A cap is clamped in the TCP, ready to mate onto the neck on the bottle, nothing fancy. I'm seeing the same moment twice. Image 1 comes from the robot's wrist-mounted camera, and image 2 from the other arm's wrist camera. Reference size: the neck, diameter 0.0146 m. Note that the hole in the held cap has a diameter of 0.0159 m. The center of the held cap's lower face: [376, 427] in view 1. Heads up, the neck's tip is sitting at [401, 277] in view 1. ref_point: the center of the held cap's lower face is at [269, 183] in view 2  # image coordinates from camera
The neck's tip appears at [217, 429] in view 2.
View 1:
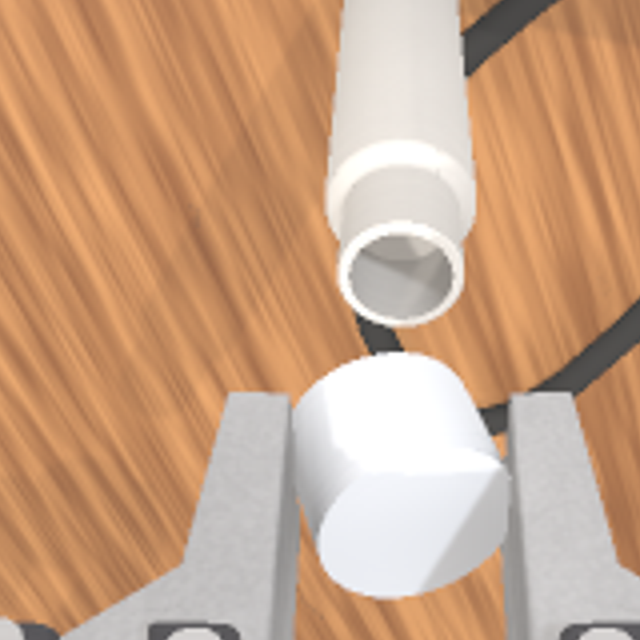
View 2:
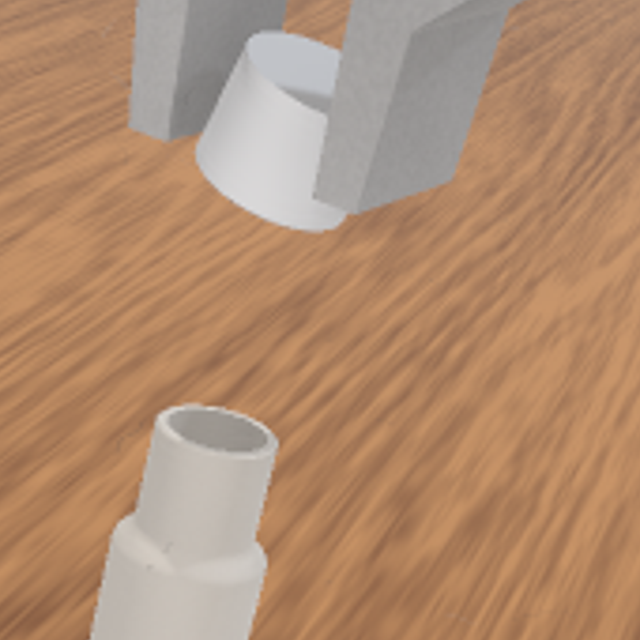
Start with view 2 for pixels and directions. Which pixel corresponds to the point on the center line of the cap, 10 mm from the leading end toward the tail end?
[309, 107]
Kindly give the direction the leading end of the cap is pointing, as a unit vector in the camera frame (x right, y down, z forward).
[-0.34, 0.72, 0.61]
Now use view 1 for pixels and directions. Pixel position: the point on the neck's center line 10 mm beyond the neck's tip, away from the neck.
[401, 329]
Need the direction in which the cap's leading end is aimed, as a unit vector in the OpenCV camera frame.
[-0.29, -0.51, 0.81]
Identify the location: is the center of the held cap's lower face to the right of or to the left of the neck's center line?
Left
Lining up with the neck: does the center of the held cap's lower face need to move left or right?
Right
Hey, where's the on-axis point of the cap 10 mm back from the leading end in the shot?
[407, 498]
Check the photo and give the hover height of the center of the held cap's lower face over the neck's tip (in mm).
29
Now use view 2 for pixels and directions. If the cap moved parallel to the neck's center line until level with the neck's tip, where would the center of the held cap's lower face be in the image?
[214, 418]
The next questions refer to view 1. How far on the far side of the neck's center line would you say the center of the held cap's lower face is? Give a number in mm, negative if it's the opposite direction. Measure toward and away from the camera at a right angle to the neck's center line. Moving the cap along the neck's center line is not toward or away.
-2
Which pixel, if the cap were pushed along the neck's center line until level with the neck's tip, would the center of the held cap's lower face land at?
[380, 259]
